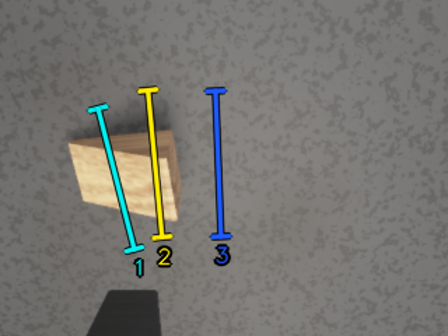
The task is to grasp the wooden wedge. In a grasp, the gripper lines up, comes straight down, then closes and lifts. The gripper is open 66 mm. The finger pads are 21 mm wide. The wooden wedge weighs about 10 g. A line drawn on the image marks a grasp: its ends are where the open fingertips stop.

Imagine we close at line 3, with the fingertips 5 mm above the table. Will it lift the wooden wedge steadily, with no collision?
No
